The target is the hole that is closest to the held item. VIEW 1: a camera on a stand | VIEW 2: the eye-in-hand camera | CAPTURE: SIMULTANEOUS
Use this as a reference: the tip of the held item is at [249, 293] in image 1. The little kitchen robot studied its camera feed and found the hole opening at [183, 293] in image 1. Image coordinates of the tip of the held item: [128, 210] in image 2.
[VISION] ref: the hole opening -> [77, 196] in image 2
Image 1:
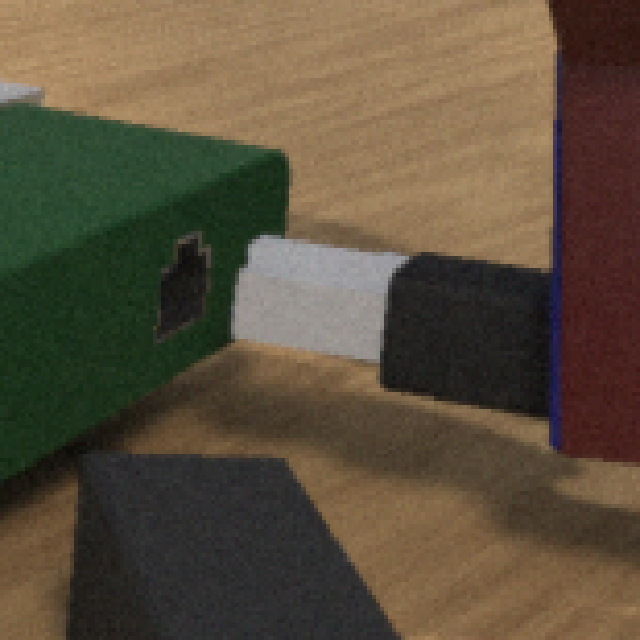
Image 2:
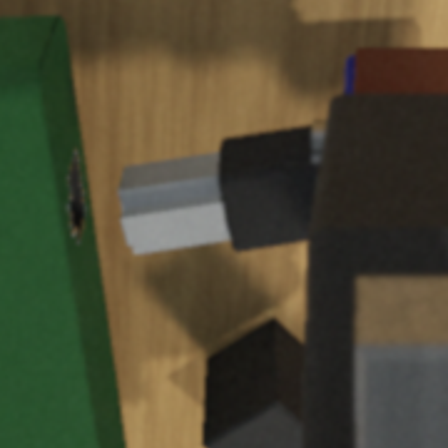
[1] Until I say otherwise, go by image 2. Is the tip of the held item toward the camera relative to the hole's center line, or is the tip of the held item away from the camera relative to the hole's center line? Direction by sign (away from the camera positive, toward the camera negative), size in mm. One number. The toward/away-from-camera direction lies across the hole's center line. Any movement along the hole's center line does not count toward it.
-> -1
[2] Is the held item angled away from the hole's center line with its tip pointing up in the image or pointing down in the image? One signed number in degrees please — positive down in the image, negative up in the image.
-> 5
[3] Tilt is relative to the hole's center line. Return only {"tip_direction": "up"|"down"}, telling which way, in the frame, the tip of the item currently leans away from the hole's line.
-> {"tip_direction": "down"}
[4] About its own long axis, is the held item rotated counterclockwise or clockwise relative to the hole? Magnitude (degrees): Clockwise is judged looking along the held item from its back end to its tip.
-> 4 deg clockwise
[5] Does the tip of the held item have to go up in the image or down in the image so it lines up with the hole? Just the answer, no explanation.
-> up
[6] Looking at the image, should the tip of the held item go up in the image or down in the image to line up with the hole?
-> up
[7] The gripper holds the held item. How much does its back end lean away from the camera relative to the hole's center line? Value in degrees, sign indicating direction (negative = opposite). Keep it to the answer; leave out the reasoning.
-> -5
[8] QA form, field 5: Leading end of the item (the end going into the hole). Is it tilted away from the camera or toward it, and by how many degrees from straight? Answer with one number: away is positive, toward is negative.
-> 5°
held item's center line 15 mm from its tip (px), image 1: [398, 318]
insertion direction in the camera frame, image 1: [-0.88, -0.15, 0.46]
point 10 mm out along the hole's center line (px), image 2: [144, 192]
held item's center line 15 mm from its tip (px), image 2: [226, 195]
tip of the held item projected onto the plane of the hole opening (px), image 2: [76, 213]
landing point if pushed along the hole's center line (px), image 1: [178, 278]
